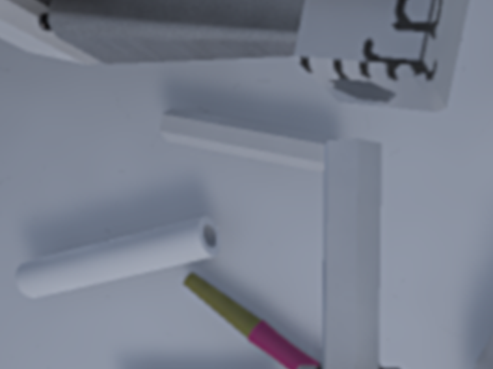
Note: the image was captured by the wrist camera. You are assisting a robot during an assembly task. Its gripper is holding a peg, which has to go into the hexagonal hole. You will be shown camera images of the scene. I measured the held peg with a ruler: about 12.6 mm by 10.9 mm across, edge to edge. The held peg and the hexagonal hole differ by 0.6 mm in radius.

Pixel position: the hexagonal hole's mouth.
(364, 90)
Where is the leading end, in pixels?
(352, 145)
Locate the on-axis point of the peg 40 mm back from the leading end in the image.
(350, 339)
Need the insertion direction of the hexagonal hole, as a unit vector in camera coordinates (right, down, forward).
[0.21, -0.98, -0.01]
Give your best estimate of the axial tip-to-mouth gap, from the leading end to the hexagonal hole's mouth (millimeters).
11.2 mm
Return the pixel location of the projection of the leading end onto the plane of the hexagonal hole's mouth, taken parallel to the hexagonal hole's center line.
(363, 91)
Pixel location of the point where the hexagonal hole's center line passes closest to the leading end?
(352, 144)
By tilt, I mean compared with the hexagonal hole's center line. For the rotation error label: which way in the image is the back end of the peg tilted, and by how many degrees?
Right, 11°
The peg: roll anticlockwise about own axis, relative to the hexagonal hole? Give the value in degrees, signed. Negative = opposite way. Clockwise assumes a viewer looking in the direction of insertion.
0
